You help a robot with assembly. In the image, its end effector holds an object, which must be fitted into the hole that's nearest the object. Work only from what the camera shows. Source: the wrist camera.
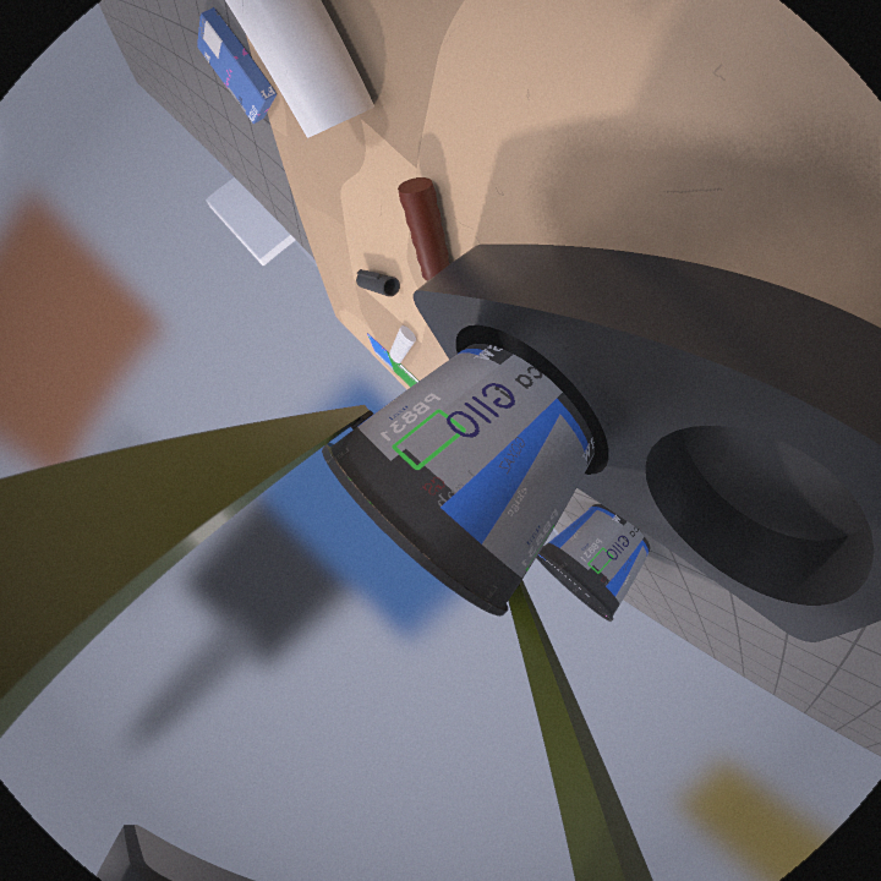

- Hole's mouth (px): (526,405)
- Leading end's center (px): (525,407)
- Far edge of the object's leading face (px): (509,424)
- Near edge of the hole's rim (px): (559,370)
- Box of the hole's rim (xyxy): [455, 325, 608, 474]
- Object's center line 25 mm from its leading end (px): (472,467)
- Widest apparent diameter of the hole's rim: 199 px
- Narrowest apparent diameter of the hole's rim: 76 px
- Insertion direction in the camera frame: [0.71, -0.70, 0.13]
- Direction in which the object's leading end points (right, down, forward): [0.68, -0.73, 0.12]
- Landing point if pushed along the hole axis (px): (528,404)

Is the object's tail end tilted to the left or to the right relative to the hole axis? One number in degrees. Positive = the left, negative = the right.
-2
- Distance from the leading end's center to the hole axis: 1.2 mm
